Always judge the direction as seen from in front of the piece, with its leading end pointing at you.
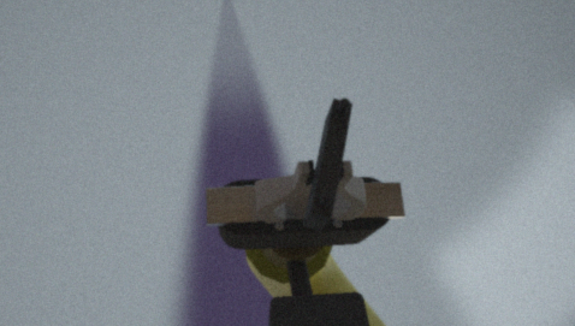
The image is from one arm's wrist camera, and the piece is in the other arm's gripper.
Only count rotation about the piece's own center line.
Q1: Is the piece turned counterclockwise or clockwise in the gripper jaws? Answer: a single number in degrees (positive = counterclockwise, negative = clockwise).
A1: -16.9
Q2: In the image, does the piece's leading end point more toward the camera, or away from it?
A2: Toward
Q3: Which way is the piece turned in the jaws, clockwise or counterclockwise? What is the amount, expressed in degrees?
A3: Clockwise, 16.9°
